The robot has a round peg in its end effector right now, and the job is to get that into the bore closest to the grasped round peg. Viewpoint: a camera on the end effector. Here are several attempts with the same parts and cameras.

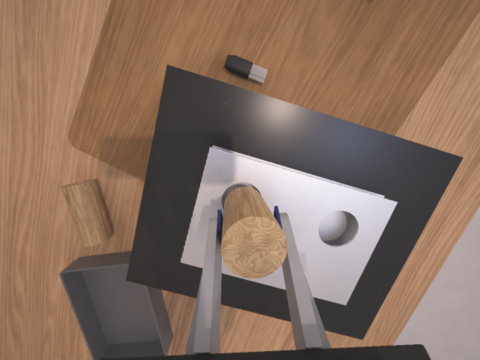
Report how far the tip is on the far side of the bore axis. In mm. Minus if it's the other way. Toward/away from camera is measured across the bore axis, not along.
+1.4

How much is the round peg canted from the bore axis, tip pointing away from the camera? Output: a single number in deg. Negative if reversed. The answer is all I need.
+4

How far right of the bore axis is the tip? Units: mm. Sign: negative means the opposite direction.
+1.7

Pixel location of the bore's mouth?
(241, 202)

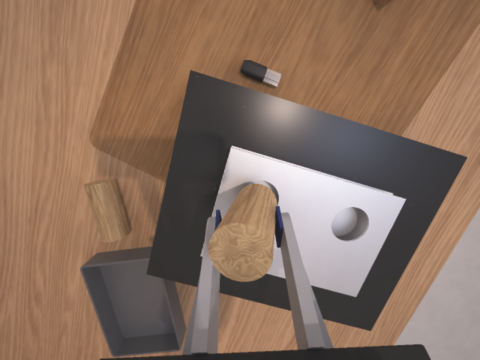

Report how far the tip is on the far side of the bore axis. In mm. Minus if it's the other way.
-3.2

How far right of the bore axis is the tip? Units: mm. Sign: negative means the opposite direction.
-3.2

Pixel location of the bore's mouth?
(259, 199)

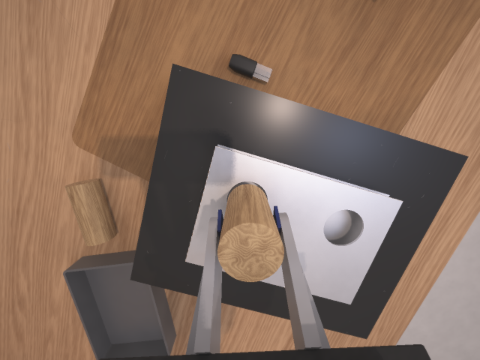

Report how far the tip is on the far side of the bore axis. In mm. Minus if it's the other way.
0.0

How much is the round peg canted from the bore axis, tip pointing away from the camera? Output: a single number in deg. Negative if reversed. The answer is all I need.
0

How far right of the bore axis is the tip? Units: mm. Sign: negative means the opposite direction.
0.0

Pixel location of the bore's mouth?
(247, 201)

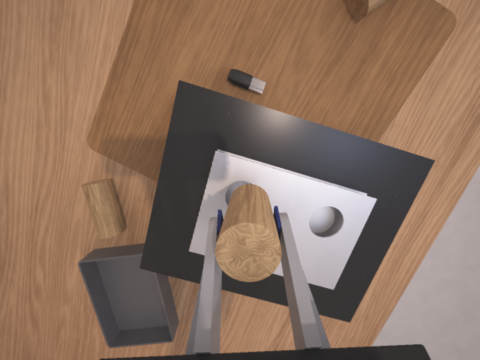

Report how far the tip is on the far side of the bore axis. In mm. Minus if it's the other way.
-6.0

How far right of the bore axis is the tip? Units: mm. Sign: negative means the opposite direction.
+5.3

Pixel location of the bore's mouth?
(242, 198)

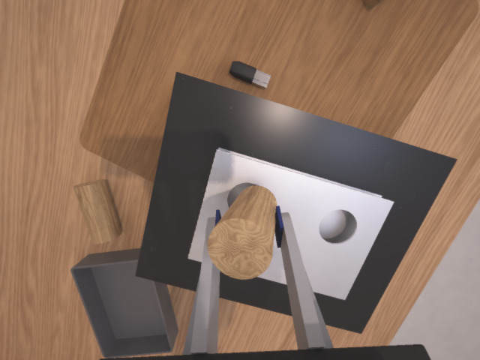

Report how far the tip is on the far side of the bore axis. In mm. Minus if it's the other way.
-1.5

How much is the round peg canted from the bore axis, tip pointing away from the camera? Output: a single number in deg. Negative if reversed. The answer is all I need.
+3

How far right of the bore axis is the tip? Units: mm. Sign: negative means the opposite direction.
+7.5

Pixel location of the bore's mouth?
(246, 201)

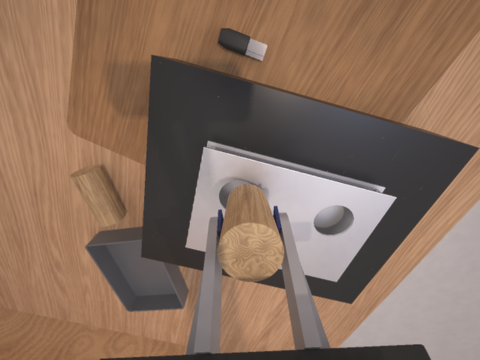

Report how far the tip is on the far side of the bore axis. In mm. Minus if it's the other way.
-1.6

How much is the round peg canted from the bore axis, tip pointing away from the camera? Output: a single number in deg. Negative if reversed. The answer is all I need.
+13

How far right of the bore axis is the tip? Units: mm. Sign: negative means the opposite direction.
+6.8

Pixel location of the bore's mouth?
(238, 197)

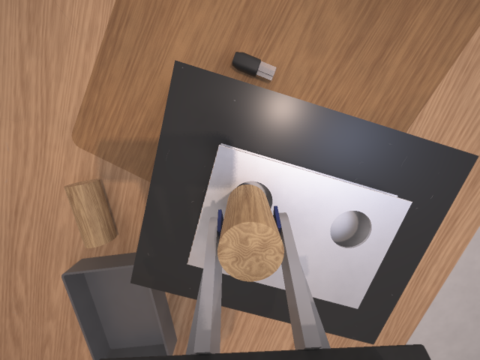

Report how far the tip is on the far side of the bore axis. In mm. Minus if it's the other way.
+1.2

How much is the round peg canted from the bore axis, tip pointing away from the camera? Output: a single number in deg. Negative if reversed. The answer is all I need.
0

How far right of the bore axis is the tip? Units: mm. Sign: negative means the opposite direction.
-3.1

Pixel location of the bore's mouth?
(251, 201)

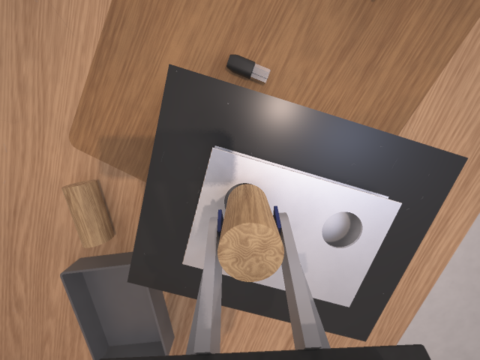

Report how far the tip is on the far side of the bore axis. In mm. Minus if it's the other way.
-0.7

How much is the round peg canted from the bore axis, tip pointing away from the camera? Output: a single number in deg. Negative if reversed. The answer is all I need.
0

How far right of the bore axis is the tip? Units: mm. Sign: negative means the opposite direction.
+1.9

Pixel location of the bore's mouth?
(244, 203)
